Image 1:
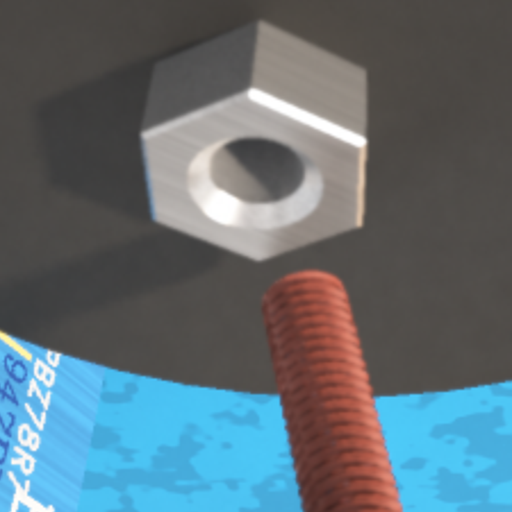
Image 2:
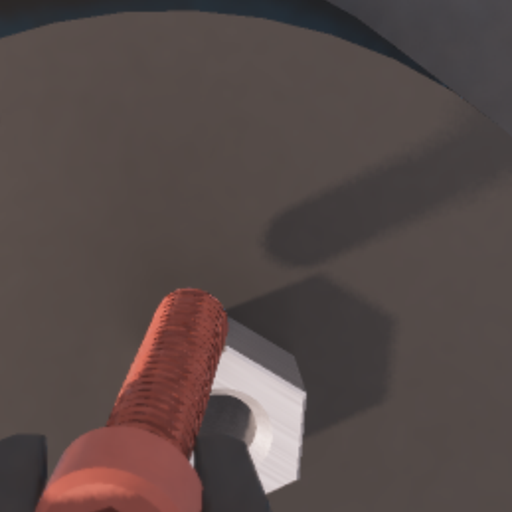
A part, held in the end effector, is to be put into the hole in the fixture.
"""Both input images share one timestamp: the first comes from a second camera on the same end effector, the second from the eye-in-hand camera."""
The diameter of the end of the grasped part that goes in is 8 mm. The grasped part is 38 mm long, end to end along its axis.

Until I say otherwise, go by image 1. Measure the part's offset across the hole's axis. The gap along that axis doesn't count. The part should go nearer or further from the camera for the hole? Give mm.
Nearer, 14 mm.
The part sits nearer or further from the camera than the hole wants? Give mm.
Further, 14 mm.
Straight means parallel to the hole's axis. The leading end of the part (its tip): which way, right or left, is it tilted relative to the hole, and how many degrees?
Left, 13°
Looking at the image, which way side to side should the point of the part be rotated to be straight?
Right
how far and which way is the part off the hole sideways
5 mm right
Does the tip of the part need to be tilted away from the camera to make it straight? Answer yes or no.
no
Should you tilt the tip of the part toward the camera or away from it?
toward
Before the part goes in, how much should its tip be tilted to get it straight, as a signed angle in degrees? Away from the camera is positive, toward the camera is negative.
-3°
